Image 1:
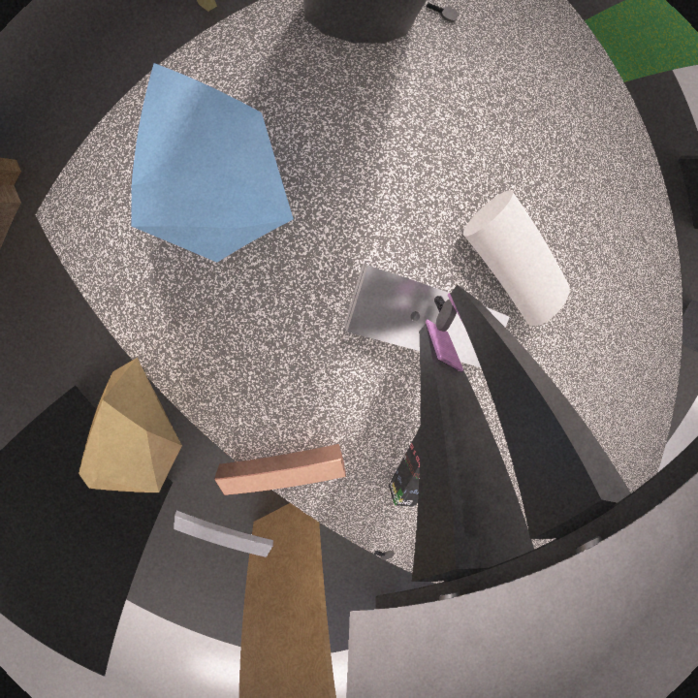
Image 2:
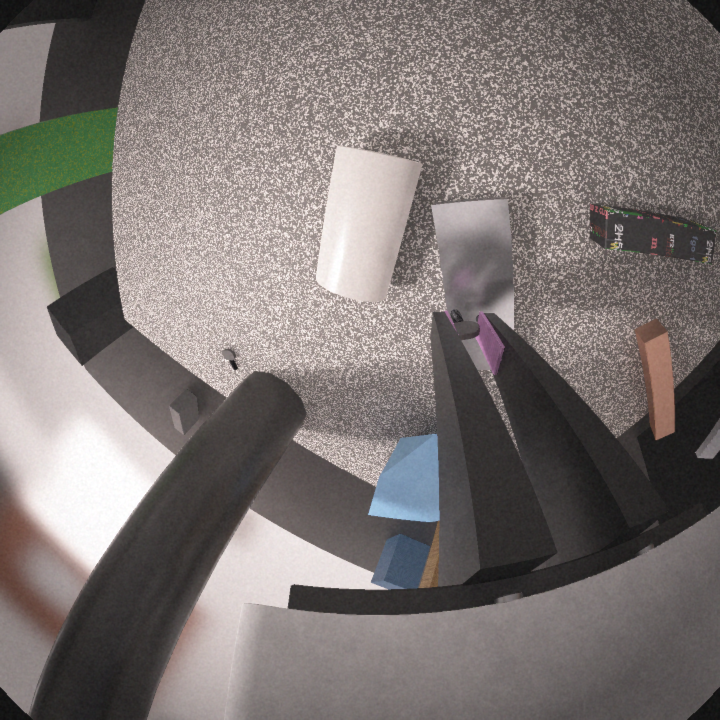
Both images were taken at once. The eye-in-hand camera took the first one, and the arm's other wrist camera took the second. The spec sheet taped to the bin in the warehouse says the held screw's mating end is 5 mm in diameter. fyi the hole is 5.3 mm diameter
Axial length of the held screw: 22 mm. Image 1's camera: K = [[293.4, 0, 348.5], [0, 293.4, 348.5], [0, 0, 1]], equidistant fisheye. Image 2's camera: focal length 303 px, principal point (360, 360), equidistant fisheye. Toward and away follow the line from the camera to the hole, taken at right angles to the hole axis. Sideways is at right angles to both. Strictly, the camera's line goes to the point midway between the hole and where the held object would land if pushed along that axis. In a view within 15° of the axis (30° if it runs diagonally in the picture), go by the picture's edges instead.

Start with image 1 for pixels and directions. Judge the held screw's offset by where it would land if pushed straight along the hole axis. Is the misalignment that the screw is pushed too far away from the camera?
Yes
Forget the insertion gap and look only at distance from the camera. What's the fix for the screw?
Move it toward the camera.
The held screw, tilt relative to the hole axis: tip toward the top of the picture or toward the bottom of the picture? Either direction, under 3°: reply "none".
Up
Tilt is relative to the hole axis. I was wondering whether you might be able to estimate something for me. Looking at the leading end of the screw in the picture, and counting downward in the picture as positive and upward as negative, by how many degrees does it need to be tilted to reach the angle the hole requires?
+18°
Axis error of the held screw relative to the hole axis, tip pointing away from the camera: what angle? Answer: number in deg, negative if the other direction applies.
0
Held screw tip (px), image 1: (438, 299)
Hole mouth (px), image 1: (415, 316)
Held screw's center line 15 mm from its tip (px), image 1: (445, 314)
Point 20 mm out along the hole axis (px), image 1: (429, 326)
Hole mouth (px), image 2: (480, 319)
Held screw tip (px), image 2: (454, 313)
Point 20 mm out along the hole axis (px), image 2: (479, 338)
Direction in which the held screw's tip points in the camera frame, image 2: [0.04, -0.59, 0.81]
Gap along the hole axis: 6.2 mm
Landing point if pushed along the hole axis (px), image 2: (455, 308)
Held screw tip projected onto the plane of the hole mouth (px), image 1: (433, 297)
